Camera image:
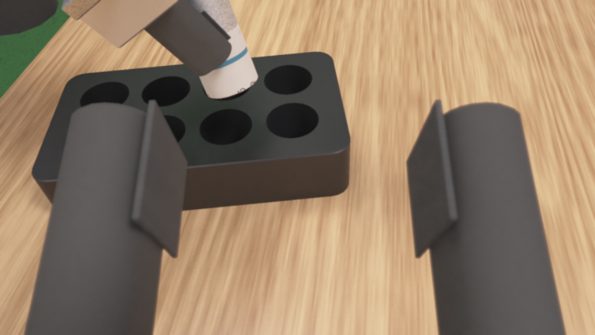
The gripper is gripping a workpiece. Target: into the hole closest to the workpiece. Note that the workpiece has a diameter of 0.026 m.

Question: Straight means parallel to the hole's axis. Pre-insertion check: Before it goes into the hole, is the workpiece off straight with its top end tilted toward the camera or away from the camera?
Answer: Its top end is tilted 17° away from the camera.

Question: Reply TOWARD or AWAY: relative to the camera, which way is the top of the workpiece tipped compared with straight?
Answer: AWAY

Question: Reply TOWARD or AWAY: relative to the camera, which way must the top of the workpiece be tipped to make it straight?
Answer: TOWARD

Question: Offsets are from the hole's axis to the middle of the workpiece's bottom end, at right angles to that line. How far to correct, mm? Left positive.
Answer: 8 mm

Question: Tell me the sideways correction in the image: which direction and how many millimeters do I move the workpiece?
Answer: Left, 8 mm

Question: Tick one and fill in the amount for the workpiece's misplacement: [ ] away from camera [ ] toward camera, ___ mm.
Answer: Toward camera, 3 mm

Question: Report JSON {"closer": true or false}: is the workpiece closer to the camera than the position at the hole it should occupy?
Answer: {"closer": true}

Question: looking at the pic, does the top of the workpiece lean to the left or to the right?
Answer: left

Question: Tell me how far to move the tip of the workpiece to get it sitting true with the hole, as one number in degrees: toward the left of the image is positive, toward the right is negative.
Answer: 10°

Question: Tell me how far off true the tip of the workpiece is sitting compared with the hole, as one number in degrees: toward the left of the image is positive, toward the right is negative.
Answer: -10°
